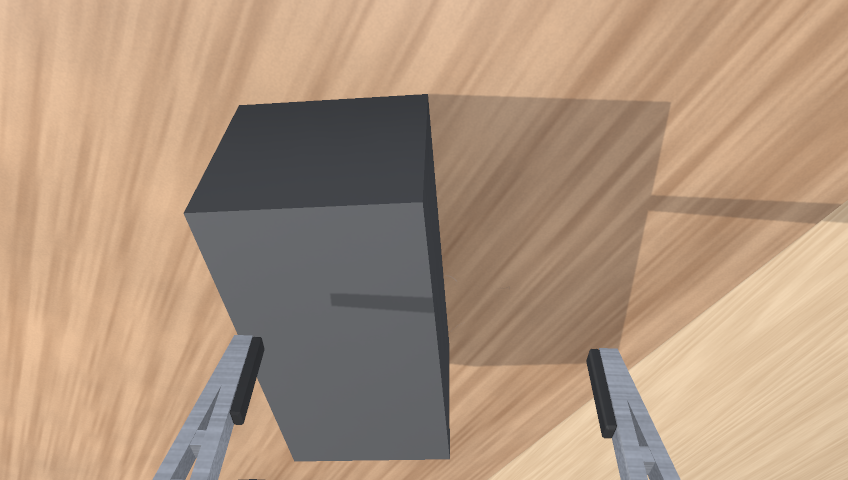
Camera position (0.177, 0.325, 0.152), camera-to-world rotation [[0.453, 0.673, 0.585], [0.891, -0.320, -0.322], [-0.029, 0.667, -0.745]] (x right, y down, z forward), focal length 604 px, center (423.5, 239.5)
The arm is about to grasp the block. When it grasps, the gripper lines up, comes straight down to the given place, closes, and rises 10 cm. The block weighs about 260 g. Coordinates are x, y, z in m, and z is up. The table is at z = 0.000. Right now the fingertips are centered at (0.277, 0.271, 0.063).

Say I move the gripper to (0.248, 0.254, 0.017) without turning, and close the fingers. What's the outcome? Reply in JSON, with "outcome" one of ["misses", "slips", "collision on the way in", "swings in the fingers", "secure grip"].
{"outcome": "secure grip"}

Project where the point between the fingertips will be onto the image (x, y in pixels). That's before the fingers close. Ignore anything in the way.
(324, 167)
